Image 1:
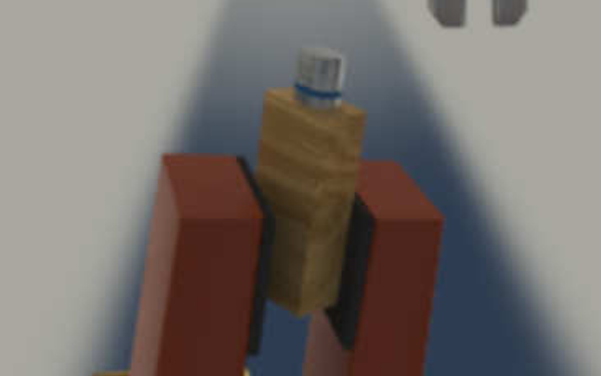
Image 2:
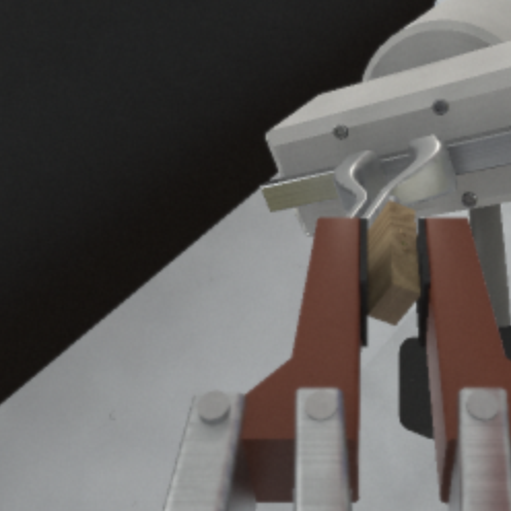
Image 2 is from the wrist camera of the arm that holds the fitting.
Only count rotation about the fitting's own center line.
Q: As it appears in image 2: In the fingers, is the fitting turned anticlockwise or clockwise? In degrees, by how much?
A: 28° clockwise

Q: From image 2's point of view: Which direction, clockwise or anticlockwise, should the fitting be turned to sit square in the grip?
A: Anticlockwise

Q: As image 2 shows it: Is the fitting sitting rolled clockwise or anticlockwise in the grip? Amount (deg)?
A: 28° clockwise
